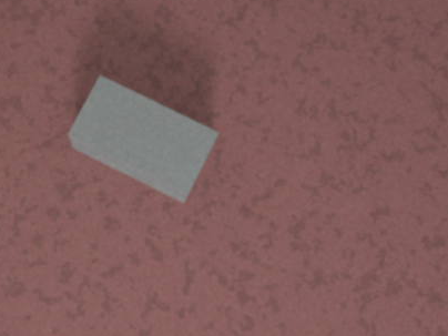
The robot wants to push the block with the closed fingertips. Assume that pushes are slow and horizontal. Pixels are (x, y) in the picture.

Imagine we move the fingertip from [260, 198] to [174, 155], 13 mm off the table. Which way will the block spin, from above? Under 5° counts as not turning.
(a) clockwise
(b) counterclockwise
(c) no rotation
c

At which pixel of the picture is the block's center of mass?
[143, 140]

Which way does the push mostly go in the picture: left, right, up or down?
left
